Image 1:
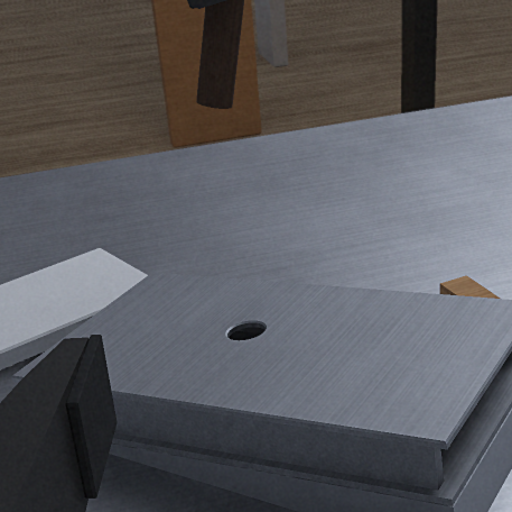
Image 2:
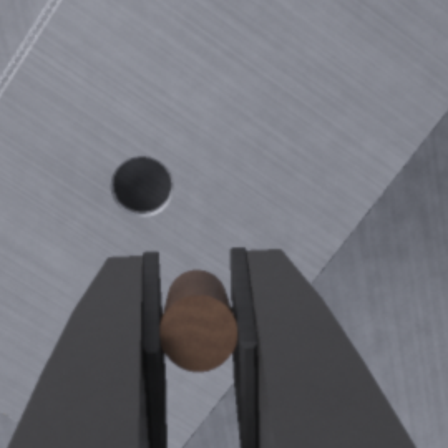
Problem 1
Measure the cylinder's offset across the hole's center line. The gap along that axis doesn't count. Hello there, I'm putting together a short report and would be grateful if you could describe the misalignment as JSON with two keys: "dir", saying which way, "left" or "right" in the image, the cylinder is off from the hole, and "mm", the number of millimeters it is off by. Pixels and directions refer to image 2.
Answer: {"dir": "right", "mm": 7.2}
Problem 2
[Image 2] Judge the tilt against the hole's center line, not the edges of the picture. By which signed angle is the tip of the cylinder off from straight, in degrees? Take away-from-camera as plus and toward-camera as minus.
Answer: +18°
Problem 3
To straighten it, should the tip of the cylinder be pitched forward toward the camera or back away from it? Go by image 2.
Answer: The tip should be pitched forward toward the camera.
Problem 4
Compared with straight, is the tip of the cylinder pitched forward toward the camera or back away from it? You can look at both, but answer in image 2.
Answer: The tip is pitched back away from the camera.
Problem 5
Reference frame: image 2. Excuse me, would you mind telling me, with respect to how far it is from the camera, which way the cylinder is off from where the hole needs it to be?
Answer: Too near the camera
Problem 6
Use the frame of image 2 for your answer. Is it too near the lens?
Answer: Yes
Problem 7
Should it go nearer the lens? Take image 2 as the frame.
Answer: No
